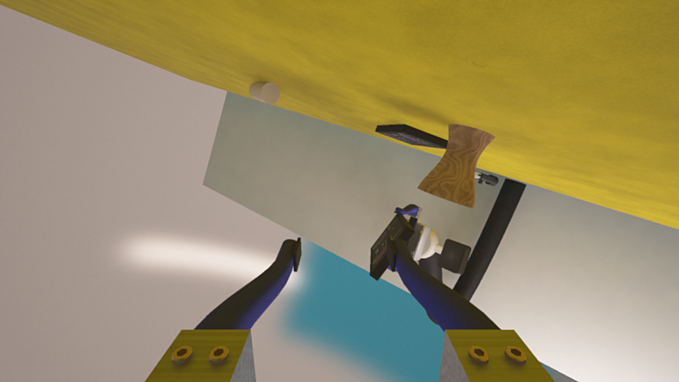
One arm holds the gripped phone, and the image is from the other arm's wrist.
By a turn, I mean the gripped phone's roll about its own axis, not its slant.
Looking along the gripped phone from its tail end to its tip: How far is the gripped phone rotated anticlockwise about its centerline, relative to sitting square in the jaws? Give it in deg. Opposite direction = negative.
16
